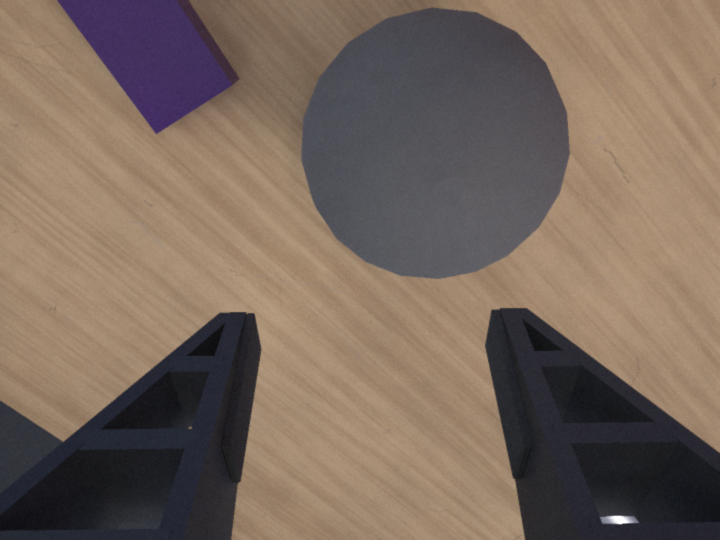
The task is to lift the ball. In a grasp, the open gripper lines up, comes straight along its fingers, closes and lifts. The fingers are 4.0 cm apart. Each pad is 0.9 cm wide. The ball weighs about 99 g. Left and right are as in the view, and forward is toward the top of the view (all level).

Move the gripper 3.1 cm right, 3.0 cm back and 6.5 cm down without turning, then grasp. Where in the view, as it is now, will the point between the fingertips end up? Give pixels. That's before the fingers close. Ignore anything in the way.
[472, 300]

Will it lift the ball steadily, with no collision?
No

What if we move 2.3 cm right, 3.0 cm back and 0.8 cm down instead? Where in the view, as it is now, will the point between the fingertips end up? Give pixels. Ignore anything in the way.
[480, 429]

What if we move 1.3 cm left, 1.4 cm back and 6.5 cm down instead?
[322, 250]

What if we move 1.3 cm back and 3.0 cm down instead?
[369, 310]

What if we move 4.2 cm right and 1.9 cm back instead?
[596, 416]

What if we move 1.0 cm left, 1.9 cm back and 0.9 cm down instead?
[321, 385]

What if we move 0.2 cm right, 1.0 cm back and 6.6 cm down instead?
[376, 233]

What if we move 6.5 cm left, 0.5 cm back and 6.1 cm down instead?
[127, 222]

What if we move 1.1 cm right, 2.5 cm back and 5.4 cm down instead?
[410, 302]
